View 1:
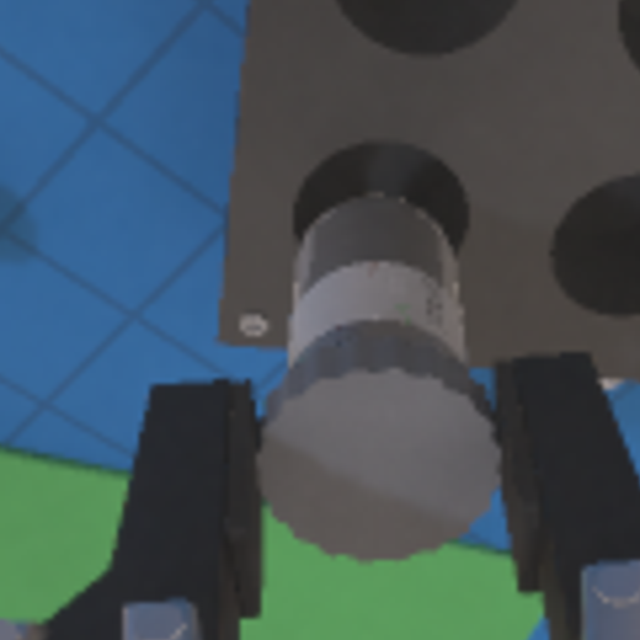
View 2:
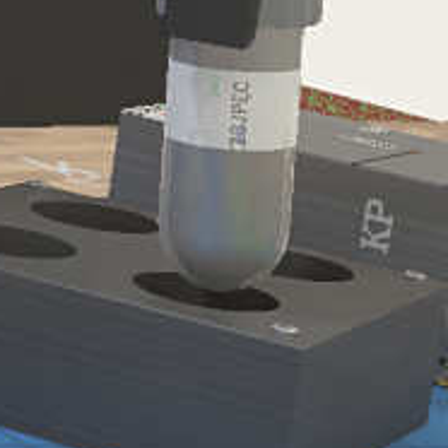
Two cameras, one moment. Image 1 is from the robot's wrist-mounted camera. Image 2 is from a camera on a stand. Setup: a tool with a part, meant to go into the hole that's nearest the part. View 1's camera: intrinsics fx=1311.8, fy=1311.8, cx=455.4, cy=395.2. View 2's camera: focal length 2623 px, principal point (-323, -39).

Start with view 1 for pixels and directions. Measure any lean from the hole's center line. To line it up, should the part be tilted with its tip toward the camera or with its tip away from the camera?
Tilt it 4.5° with its tip toward the camera.

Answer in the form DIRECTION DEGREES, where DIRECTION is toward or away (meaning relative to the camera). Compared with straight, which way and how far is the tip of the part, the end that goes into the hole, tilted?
away 4.5

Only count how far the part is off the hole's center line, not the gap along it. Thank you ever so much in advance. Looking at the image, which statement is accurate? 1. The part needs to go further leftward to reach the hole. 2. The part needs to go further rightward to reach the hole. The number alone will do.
2

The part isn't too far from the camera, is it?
Yes, it is.

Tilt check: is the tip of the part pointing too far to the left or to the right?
right
